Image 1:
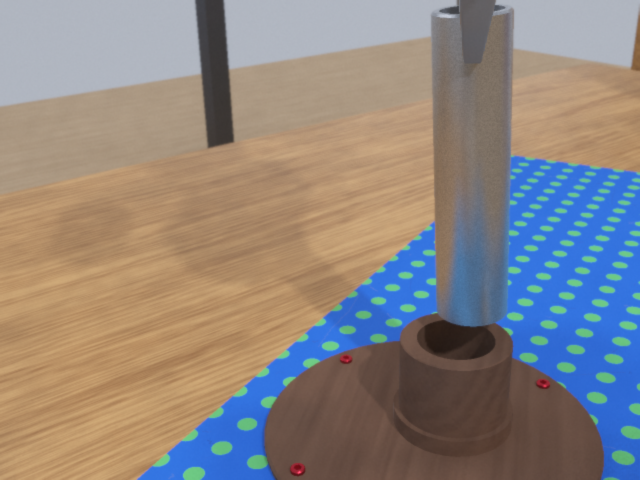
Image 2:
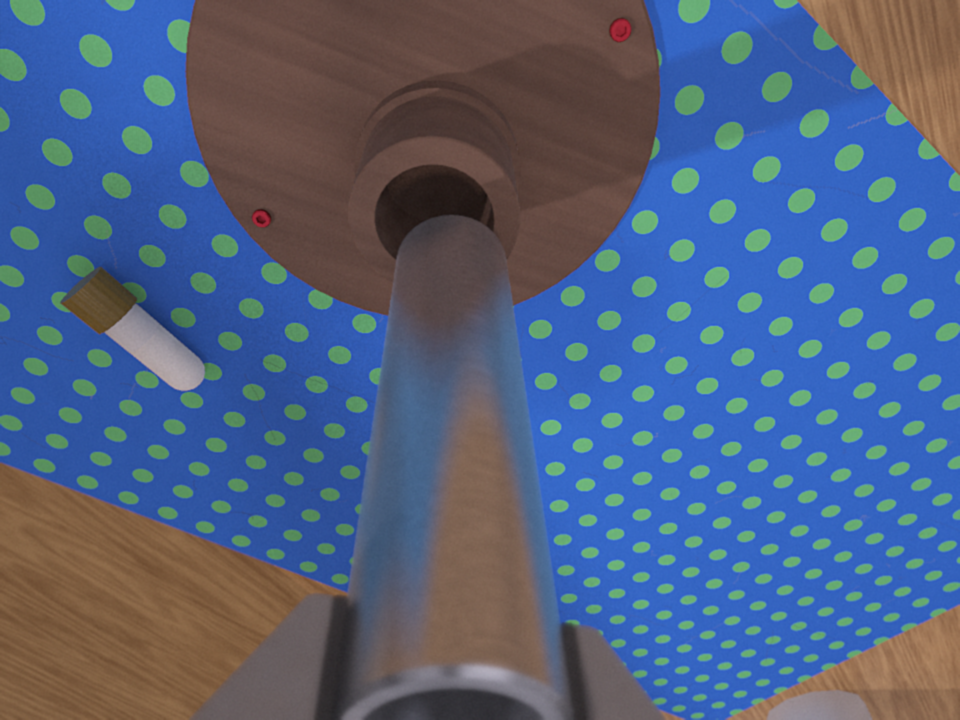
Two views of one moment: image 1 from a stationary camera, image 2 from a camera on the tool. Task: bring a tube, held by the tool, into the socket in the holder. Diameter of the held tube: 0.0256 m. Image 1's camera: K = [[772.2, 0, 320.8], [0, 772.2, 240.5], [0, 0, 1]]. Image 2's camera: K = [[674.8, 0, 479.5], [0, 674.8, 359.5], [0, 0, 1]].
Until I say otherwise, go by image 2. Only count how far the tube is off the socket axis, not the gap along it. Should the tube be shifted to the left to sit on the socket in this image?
Yes
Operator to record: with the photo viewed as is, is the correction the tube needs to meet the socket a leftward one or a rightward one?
Leftward
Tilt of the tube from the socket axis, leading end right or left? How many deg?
0°
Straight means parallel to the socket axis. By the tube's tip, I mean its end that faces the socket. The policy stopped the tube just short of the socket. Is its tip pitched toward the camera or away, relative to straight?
Its tip is pitched away from the camera.
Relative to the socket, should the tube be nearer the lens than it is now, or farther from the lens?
Nearer
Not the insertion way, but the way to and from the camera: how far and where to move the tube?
6.2 mm closer to the camera
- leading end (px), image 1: (471, 308)
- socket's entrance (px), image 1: (455, 338)
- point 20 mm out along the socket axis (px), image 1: (458, 290)
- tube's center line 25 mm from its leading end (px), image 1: (471, 246)
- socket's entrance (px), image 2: (434, 222)
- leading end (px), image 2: (451, 266)
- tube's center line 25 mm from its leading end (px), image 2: (451, 324)
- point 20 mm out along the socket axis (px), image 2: (431, 264)
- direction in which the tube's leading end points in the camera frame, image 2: [-0.03, -0.58, 0.82]
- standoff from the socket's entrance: 9.8 mm
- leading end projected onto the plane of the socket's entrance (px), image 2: (452, 246)
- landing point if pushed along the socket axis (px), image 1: (470, 331)
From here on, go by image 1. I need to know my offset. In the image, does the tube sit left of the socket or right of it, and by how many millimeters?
Right of it, 5.0 mm
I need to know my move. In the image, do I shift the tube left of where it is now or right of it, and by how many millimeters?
Left of it, 5.0 mm
